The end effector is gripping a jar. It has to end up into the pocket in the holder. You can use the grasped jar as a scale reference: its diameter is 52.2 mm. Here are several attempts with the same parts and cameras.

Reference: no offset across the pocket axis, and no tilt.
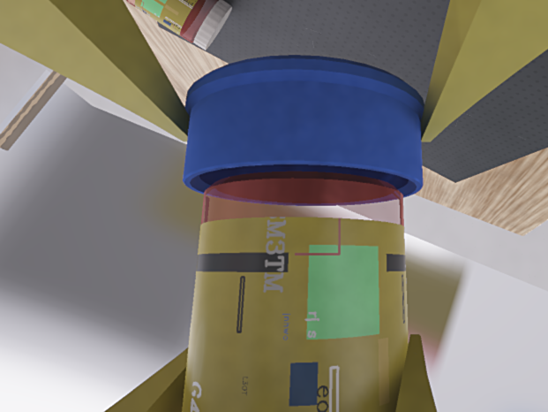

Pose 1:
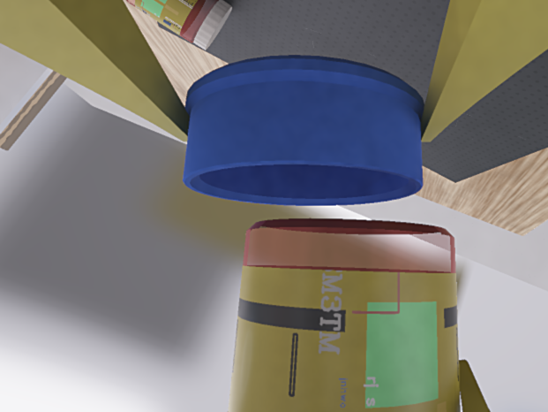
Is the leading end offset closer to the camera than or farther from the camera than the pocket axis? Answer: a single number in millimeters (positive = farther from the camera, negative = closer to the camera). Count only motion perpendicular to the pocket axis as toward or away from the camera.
-3.7
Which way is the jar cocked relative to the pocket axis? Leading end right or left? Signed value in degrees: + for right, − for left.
+2
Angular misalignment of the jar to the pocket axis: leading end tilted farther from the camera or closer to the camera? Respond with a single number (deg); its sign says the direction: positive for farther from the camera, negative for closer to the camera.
-1
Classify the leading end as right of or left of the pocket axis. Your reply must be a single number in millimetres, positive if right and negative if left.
+11.9
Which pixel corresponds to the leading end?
(350, 228)
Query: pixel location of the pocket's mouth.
(306, 190)
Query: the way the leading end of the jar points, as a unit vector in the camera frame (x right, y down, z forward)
[0.03, -0.96, 0.27]

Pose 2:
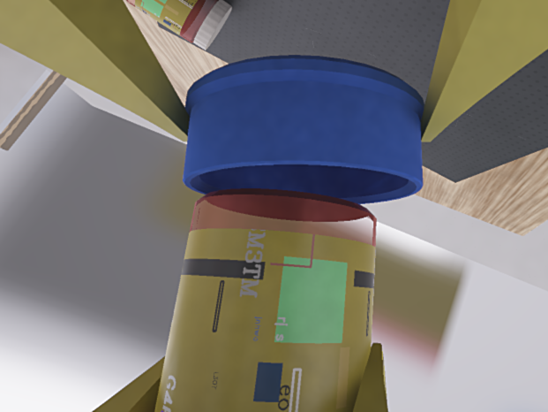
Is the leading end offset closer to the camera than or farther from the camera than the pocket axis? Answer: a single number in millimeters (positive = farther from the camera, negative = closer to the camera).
+12.1
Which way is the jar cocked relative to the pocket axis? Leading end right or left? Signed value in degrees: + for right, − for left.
+4
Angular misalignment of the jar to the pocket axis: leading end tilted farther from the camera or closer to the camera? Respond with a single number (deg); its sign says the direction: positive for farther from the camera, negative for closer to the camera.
+3
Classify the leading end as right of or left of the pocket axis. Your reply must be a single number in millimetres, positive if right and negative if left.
-4.7
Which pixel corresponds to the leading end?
(289, 208)
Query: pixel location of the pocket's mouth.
(306, 190)
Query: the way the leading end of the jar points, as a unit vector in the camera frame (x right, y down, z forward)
[0.07, -0.94, 0.33]
